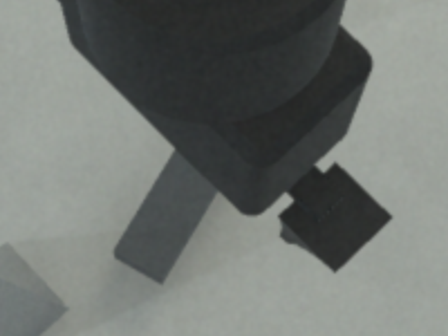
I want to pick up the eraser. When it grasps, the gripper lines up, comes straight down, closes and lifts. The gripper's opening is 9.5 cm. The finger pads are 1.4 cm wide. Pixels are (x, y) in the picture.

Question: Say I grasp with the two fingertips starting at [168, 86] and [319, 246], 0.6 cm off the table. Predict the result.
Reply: It slips out as the fingers close.
